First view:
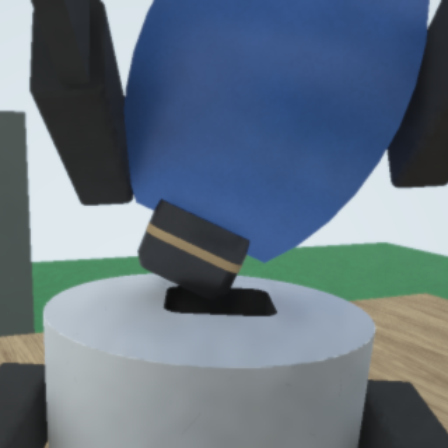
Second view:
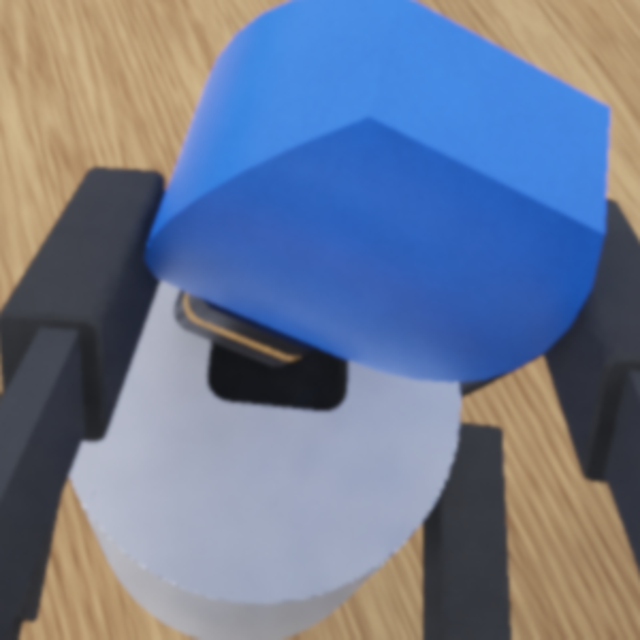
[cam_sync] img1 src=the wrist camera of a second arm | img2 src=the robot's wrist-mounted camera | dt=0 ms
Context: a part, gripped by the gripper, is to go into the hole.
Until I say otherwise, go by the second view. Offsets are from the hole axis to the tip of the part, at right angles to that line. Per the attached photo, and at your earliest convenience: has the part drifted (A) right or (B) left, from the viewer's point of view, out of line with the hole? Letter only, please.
B

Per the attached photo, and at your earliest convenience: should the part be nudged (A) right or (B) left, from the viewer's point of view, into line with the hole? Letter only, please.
A

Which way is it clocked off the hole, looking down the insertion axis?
Clockwise

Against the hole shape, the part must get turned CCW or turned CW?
CCW

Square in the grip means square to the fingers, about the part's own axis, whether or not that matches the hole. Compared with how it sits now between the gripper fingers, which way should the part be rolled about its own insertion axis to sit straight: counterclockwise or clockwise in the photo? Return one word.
counterclockwise

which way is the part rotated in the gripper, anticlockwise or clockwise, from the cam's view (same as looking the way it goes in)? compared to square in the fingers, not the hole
clockwise

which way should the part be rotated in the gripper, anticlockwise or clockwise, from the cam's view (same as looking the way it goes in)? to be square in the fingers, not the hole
anticlockwise

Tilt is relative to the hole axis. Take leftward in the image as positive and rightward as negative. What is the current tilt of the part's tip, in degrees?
21°

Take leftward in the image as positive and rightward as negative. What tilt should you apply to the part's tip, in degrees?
-21°

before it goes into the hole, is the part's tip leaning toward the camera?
no

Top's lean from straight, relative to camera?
4° toward the camera.

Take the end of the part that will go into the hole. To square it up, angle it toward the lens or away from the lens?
Toward the lens

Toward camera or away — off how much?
5.0 mm away from the camera.

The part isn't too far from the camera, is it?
Yes, it is.
